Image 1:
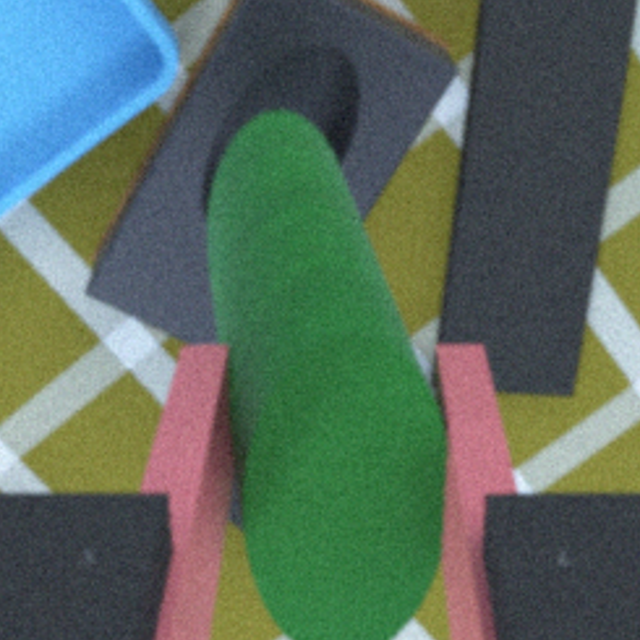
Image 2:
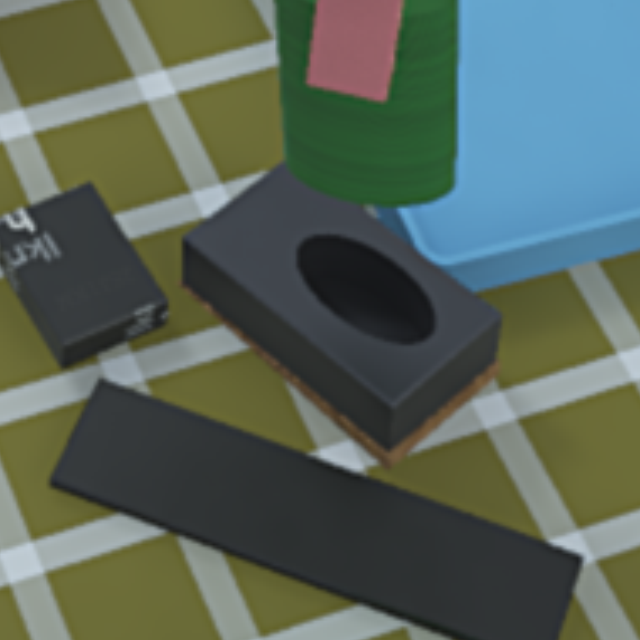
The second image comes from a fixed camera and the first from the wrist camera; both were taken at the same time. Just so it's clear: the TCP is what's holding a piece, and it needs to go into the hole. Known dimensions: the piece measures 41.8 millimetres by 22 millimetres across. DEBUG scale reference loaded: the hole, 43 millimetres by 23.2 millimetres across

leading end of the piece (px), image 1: (279, 241)
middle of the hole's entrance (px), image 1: (279, 147)
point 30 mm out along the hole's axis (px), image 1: (283, 199)
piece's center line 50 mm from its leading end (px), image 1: (322, 410)
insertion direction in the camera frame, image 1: [-0.07, -0.49, 0.87]
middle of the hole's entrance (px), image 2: (365, 288)
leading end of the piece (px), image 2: (369, 167)
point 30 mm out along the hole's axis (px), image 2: (371, 212)
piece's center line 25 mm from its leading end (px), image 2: (368, 103)
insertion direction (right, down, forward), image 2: [0.02, 0.71, 0.71]
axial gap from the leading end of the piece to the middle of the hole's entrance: 45.4 mm
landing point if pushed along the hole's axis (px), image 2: (360, 284)
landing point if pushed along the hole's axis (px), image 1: (275, 155)

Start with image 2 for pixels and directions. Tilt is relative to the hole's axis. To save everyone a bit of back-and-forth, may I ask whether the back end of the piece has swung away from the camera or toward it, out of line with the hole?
Toward

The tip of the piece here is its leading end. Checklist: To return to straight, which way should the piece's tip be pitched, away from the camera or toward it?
The tip should be pitched 4° toward the camera.

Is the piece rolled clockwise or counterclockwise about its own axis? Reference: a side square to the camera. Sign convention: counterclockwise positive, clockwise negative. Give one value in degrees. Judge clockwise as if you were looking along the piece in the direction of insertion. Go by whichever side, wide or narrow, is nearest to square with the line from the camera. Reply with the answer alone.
-14

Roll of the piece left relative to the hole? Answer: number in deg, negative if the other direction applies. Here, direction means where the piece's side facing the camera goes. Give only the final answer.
-30

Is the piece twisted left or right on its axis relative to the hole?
right

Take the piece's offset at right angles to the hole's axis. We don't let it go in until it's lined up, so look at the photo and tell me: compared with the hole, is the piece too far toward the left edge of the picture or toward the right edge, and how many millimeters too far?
Toward the left edge, 1.3 mm

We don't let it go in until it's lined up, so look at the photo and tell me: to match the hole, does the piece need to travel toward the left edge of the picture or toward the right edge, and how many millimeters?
Toward the right edge, 1.3 mm

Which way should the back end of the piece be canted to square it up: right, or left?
It should be canted right.

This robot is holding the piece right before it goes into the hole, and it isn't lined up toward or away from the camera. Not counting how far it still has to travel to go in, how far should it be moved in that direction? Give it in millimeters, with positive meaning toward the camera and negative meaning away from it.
+1.1 mm

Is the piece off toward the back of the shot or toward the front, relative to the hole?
Toward the back

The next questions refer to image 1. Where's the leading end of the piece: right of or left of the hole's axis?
left

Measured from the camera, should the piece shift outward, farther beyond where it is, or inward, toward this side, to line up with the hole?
Inward

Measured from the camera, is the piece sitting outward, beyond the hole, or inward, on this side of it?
Outward
